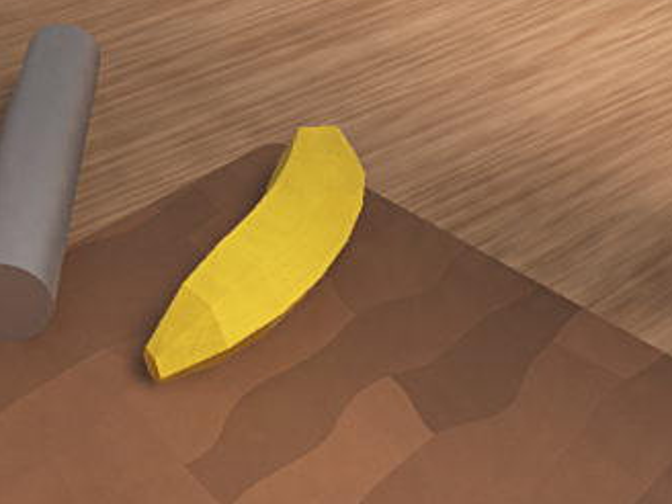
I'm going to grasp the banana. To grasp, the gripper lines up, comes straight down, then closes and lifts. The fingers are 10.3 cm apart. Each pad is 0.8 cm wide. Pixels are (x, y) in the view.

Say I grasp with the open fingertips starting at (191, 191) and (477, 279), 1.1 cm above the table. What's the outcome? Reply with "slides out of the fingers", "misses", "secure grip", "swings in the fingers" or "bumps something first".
secure grip
